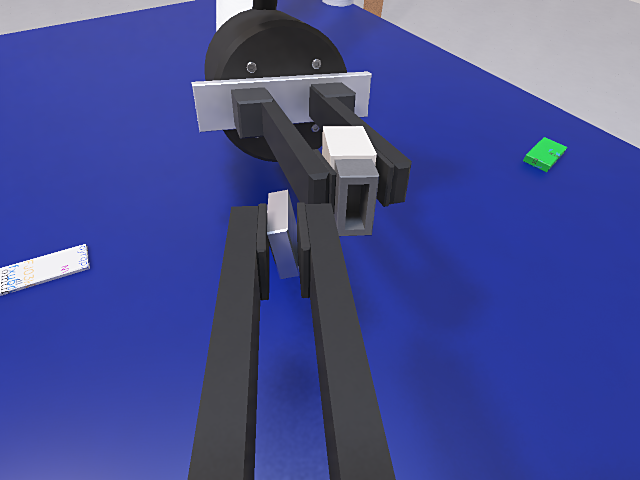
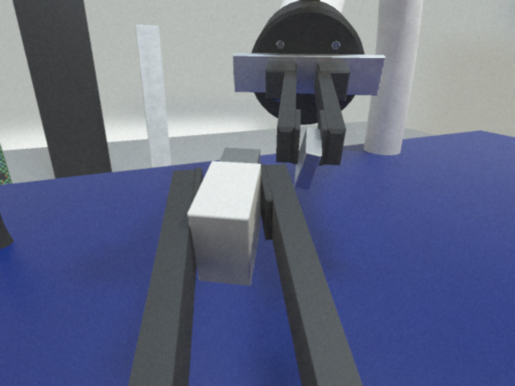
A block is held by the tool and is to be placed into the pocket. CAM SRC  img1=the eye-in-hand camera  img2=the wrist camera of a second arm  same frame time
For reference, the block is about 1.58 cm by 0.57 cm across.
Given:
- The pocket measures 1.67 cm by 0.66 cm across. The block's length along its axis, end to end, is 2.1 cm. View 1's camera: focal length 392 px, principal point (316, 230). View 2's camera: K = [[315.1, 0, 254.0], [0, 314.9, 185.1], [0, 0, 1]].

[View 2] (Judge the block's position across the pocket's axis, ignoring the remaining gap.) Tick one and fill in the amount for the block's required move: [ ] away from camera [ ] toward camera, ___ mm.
Away from camera, 2.8 mm

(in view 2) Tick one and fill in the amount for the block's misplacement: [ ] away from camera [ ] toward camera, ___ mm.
Toward camera, 2.8 mm

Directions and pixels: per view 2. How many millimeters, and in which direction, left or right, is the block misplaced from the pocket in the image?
22.4 mm, right

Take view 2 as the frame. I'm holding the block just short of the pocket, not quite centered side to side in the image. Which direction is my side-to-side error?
Rightward.
